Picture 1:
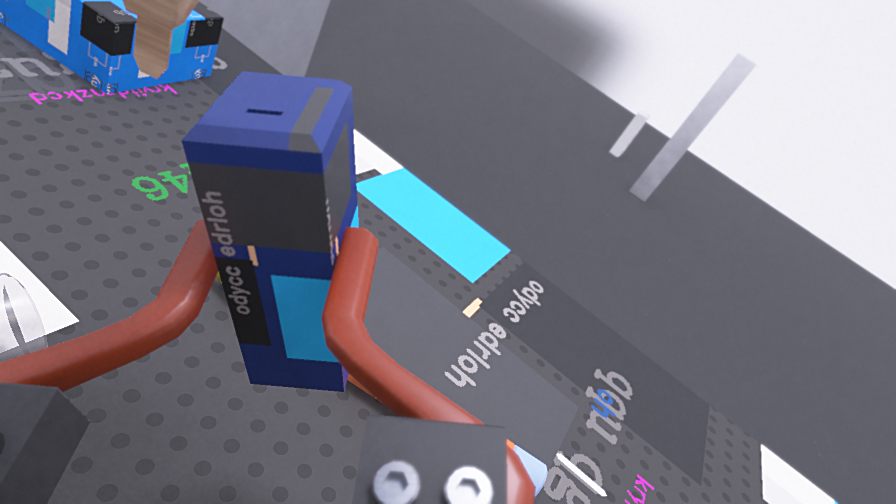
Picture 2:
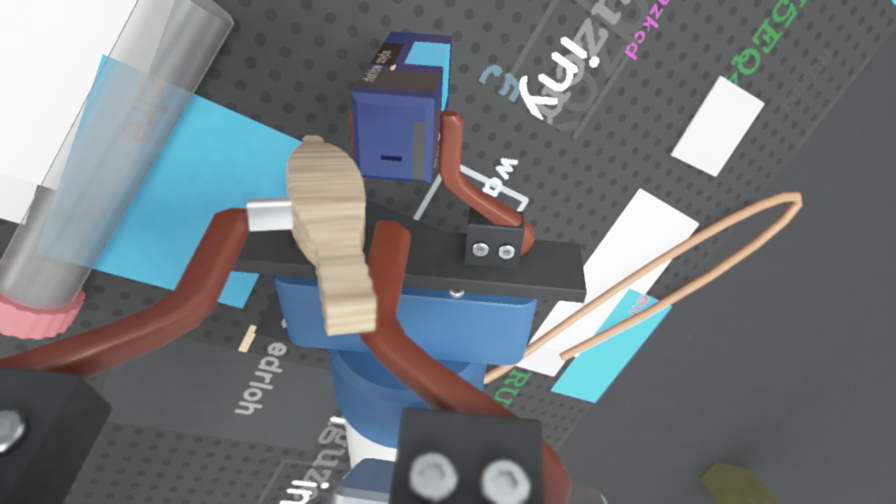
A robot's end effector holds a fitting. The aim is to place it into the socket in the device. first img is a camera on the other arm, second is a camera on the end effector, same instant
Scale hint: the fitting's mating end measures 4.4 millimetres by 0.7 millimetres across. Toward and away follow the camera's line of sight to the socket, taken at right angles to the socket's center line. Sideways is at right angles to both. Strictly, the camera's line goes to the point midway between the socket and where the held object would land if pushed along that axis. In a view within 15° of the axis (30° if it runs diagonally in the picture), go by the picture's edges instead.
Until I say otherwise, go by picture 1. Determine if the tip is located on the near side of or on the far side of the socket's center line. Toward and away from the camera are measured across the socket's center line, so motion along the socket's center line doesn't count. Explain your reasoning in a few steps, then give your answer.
Picture 1: tip at x=149, y=74, socket at x=264, y=112
Picture 2: tip at x=312, y=136, socket at x=391, y=158
Let g be the gap along the axis, d the offset away from picture 1's camera, and s the offset to the right in picture 1
s ≈ -13.6 mm
In picture 1 it looks 6.3 mm out along the axis: 0.9 g + 0.44 d + 0.04 s = 6.3
In picture 2 it looks 2.0 mm out along the axis: 0.47 g - 0.62 d - 0.64 s = 2.0
Solving: g = 1.7 mm, d = 12.1 mm
Answer: Far side
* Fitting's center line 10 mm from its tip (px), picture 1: x=156, y=7
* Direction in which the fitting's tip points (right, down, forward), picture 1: [-0.42, 0.69, 0.59]
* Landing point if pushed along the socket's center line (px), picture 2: x=314, y=133
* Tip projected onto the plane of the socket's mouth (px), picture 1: x=152, y=86

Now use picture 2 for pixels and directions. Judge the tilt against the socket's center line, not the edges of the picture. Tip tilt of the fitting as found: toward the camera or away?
As found, the tip is tilted 11° away from the camera.

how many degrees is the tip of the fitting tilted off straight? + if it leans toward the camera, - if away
-11°
